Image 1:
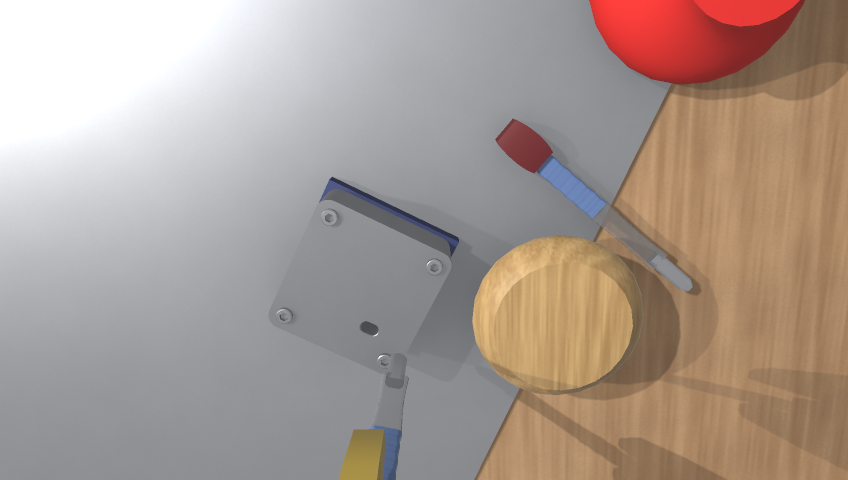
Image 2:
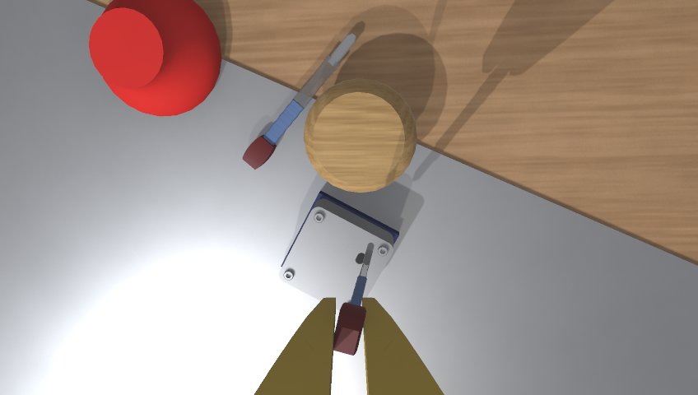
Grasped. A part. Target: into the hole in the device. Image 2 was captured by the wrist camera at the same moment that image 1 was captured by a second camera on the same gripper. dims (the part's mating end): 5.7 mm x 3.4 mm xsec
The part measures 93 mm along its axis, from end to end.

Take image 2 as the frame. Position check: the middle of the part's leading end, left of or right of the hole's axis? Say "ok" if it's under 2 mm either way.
Right

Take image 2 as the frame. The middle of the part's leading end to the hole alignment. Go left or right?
Left

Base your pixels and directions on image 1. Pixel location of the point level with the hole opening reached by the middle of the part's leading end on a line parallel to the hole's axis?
(400, 344)

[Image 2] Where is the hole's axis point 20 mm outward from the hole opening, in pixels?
(358, 272)

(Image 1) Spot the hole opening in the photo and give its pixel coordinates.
(369, 328)

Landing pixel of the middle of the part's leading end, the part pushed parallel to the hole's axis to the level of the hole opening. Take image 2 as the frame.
(371, 240)

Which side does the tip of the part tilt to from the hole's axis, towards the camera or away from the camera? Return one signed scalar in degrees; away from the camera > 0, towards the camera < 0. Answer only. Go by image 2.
-1

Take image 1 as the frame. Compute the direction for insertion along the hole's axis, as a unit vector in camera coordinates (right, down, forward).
[0.01, -0.27, 0.96]

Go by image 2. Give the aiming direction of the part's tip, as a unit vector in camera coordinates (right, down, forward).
[0.14, -0.25, 0.96]

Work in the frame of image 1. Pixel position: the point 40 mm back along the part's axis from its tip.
(388, 418)

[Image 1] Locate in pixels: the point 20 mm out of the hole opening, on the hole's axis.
(362, 355)

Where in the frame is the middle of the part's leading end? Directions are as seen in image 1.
(399, 355)

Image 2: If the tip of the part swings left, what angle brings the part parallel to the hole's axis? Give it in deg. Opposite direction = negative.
+3

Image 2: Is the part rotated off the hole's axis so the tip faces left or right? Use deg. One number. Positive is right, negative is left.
+3

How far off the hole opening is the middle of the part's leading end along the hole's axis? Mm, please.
9 mm

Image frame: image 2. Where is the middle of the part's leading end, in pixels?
(370, 245)

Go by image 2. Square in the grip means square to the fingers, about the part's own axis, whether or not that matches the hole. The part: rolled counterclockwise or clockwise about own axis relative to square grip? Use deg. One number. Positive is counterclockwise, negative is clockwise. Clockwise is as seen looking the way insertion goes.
-12

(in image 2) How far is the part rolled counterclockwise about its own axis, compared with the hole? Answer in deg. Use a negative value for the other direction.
+16

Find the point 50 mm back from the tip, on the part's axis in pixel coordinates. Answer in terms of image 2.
(360, 286)

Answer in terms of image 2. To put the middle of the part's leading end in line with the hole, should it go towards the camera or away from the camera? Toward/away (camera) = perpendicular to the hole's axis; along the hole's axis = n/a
Away

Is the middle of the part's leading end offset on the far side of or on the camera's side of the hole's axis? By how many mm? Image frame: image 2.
Camera's side, 11 mm

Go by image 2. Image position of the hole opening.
(360, 258)

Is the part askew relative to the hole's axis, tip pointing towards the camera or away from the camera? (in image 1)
Away

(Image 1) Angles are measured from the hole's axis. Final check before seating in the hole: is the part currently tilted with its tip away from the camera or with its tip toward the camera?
It is tilted with its tip 3° away from the camera.
